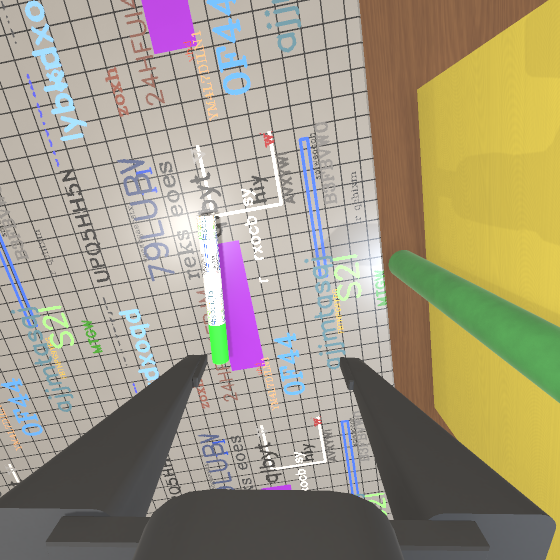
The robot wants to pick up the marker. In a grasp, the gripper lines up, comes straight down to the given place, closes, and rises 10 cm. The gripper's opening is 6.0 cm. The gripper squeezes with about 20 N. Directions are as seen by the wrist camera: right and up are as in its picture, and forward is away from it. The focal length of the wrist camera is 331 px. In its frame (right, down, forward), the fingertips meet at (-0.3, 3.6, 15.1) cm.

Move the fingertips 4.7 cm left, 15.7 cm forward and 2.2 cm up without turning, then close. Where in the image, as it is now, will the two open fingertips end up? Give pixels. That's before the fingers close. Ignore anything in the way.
(194, 294) and (258, 295)

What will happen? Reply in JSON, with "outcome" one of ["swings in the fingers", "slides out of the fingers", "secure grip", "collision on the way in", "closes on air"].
{"outcome": "secure grip"}
